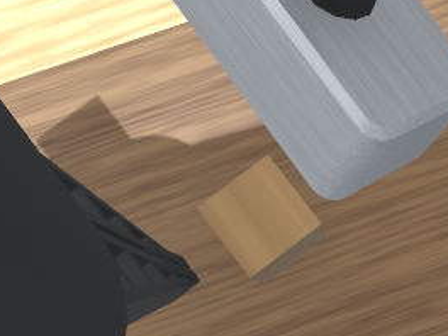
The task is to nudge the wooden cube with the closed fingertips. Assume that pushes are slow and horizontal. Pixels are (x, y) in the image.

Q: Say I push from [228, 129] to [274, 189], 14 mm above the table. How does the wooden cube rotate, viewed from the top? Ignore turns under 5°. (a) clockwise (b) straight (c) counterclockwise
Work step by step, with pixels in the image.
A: In the image, it goes mostly down.
The center of mass is at [266, 223].
The push's line passes right of the center of mass.
Pushing down, right of the center of mass, turns it clockwise.
Answer: a
